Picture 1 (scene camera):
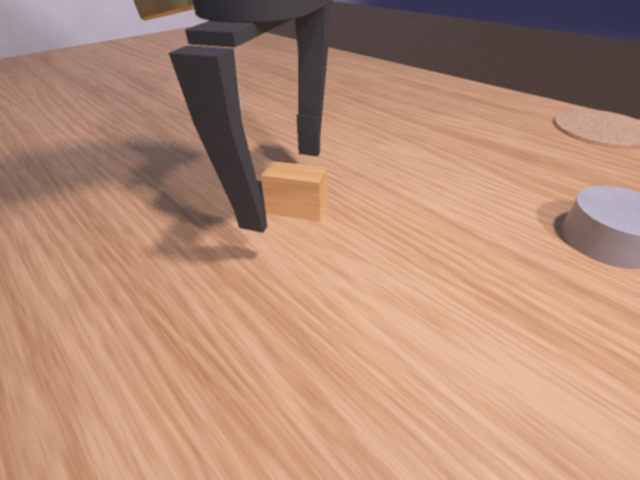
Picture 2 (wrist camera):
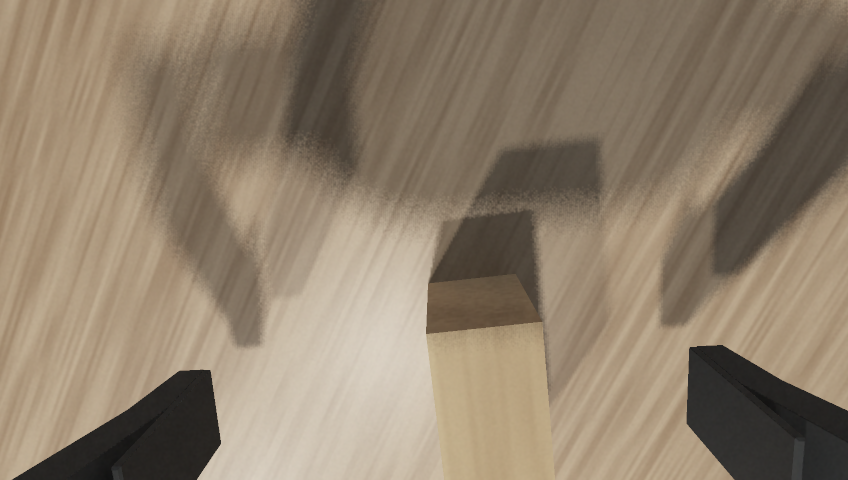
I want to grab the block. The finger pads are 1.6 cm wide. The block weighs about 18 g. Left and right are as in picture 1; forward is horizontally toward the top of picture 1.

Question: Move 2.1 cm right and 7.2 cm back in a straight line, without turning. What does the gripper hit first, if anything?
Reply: The block
